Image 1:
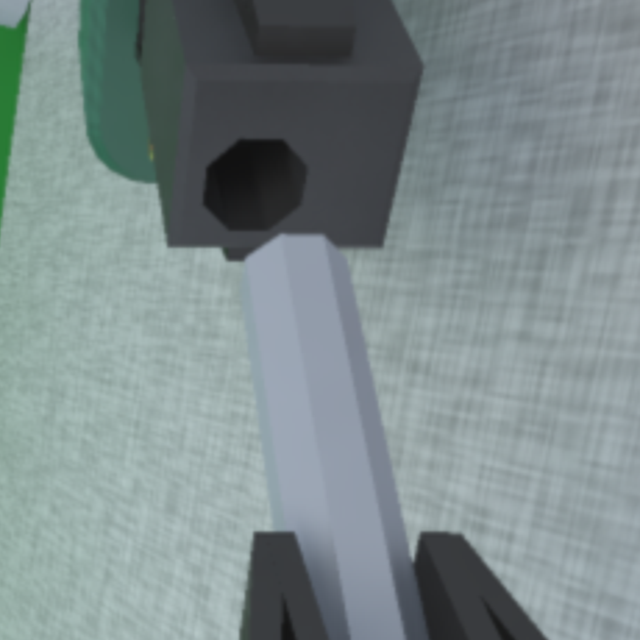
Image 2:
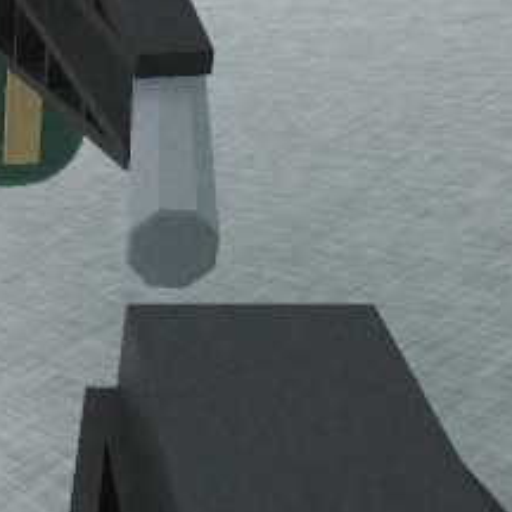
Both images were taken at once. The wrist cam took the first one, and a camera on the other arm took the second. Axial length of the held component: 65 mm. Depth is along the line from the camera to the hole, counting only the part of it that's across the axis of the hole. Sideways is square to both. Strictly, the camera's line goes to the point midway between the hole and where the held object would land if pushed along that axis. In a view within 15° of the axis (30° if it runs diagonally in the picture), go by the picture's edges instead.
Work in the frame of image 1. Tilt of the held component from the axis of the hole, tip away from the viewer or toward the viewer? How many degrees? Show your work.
If it were straight, the held component would be seen about 34° from end-on
It's seen about 42° from end-on
Its tail end leans 42 - 34 = 8° away from the viewer, so its tip points toward the viewer
=> Toward, 8°
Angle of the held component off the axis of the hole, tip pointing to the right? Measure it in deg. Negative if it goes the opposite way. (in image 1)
3
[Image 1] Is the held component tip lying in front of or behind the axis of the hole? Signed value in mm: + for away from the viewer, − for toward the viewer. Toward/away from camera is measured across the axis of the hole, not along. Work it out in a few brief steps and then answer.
Image 1: tip at (292, 271), hole at (254, 185)
Image 2: tip at (172, 251), hole at (256, 378)
Let g be the gap along the axis, d the offset away from image 1's camera, and s the offset to the right in image 1
s ≈ 1.8 mm
In image 1 it looks 11.0 mm out along the axis: 0.5 g + 0.86 d - 0.01 s = 11.0
In image 2 it looks 20.3 mm out along the axis: 0.62 g - 0.57 d - 0.54 s = 20.3
Solving: g = 30.0 mm, d = -4.7 mm
=> -4.7
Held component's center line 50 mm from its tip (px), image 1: (351, 606)
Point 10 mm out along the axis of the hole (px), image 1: (264, 223)
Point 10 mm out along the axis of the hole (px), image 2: (238, 331)
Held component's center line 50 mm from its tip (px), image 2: (168, 106)
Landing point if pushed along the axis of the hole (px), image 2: (213, 378)
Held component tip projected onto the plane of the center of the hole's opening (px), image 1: (259, 152)
